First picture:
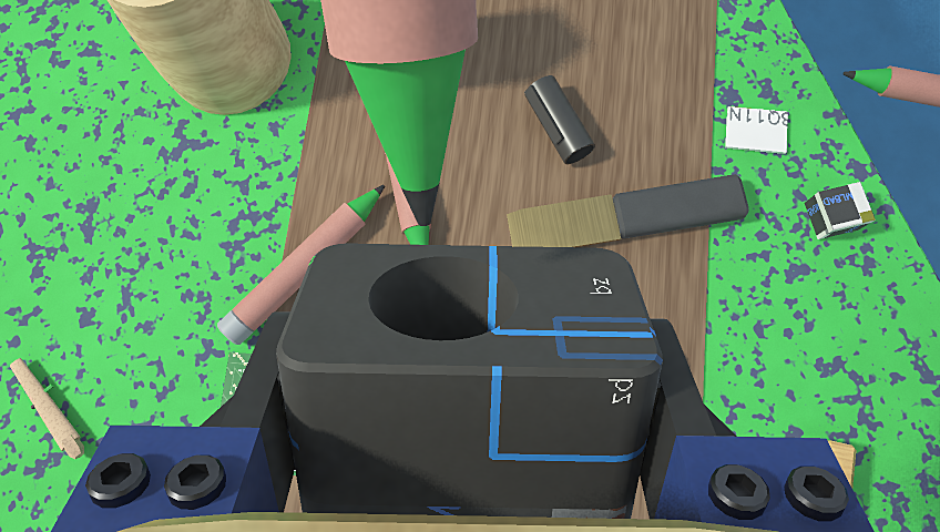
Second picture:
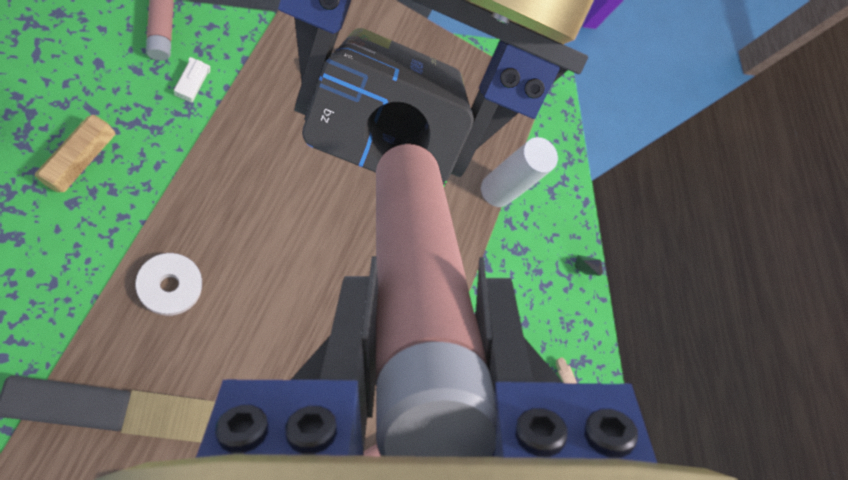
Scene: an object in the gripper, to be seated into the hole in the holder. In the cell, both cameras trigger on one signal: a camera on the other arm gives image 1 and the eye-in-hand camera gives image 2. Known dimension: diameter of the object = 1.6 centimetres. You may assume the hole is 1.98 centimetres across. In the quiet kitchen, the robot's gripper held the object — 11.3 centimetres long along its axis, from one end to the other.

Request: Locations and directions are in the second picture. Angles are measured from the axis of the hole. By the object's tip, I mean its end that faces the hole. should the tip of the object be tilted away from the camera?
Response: yes

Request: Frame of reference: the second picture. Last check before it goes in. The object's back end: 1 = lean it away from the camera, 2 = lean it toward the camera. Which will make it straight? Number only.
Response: 2

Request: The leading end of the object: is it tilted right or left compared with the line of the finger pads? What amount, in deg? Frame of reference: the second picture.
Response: left, 4°

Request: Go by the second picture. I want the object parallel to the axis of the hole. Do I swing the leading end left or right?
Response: right

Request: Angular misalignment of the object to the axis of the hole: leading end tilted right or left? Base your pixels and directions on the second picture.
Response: left

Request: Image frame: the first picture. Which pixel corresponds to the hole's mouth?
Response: (443, 294)

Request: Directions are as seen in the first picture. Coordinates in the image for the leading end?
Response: (424, 223)

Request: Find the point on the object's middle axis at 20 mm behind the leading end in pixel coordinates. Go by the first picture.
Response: (405, 60)

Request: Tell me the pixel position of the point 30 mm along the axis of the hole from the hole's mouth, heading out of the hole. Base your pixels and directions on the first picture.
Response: (442, 68)

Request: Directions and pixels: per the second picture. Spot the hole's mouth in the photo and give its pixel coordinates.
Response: (397, 134)

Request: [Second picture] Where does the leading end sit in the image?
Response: (404, 146)

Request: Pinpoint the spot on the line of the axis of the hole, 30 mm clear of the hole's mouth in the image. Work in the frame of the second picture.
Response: (392, 166)

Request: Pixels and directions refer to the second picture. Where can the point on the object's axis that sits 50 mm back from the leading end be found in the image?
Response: (413, 223)

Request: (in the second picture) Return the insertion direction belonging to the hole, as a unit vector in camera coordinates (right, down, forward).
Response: [0.00, -0.42, 0.91]

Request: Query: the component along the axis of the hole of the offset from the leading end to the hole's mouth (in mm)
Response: 11.0 mm

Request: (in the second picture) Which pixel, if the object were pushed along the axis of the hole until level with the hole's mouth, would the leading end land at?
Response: (405, 135)

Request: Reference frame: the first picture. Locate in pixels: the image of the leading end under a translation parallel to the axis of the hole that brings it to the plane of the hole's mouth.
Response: (425, 296)
